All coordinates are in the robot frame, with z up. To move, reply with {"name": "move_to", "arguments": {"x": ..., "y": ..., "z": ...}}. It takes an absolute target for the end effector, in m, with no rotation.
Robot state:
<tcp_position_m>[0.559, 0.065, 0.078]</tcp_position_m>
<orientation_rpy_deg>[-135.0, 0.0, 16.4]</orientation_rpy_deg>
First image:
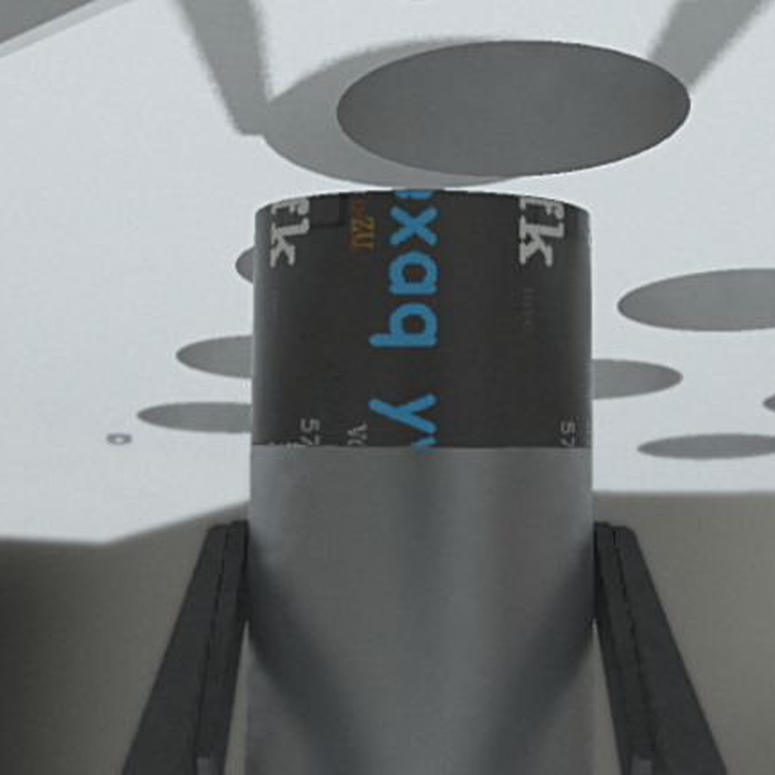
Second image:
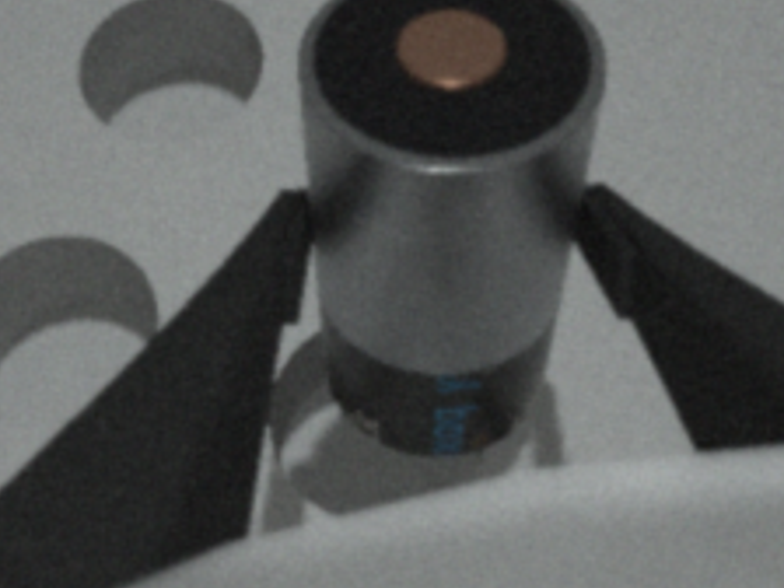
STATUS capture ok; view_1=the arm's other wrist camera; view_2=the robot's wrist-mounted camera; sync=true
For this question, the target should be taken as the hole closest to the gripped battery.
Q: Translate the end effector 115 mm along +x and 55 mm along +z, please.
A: {"name": "move_to", "arguments": {"x": 0.674, "y": 0.065, "z": 0.133}}
